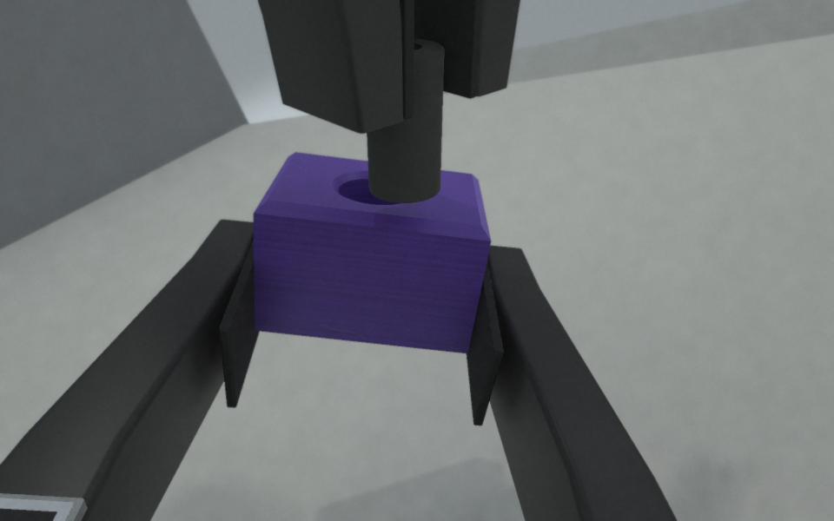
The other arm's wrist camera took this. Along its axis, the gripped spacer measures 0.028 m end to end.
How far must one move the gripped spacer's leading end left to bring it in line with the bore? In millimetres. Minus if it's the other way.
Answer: 7

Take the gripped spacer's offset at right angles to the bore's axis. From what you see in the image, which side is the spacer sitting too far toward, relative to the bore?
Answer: The right

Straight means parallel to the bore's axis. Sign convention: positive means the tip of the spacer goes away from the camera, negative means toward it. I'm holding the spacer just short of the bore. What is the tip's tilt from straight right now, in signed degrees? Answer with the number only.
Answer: 2.8

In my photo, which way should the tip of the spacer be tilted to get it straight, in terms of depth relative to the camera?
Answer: Toward the camera

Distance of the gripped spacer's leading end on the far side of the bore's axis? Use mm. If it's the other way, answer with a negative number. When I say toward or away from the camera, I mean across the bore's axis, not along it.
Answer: -15

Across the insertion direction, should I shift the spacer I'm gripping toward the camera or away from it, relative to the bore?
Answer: I should shift it away from the camera.

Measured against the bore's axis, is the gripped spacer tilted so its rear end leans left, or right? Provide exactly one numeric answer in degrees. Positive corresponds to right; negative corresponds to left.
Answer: -6.9

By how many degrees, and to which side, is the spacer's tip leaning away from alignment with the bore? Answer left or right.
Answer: 6.9 degrees, right

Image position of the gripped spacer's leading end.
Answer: (404, 187)

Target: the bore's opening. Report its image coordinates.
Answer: (374, 187)

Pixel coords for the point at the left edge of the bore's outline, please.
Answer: (338, 182)

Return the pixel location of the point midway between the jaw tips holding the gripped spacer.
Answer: (399, 94)

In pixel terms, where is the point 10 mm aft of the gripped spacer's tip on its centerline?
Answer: (404, 141)

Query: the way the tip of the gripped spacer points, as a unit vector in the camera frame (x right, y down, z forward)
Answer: [0.00, 0.85, 0.53]

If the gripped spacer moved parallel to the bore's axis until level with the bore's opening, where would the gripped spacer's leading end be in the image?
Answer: (401, 217)

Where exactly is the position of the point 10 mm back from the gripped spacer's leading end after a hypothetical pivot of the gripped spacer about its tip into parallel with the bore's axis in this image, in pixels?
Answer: (410, 141)
